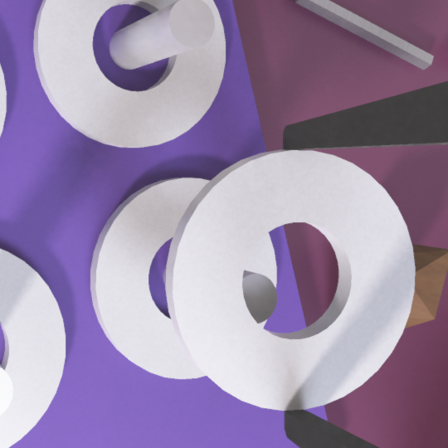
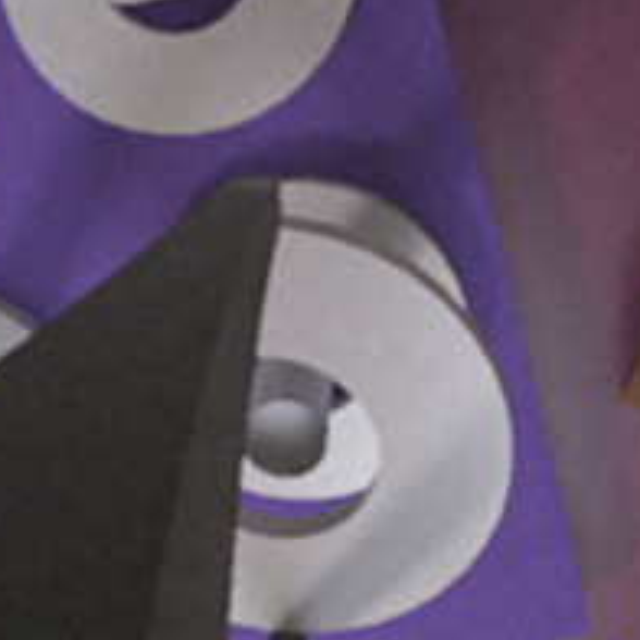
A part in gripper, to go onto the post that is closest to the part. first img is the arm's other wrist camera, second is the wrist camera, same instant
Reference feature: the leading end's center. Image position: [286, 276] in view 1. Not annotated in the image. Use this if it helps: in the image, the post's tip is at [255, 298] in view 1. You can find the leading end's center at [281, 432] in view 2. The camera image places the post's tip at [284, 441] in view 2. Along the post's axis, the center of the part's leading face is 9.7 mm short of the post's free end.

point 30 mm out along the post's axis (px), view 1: [359, 331]
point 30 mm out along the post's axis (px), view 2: [263, 588]
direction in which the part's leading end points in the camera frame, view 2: [0.11, -0.38, 0.92]
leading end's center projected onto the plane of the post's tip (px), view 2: [287, 394]
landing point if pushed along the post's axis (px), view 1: [257, 269]
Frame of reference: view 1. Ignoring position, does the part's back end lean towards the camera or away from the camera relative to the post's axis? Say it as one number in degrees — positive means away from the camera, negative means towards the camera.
-6
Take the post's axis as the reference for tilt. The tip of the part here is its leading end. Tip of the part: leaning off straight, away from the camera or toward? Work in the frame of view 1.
Away
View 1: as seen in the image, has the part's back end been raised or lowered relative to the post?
it's been lowered.
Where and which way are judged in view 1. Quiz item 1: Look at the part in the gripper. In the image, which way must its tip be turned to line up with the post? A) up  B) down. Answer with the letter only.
B
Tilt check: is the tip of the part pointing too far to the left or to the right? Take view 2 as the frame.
right
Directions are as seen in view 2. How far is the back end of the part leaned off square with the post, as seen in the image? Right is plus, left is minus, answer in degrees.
-6°
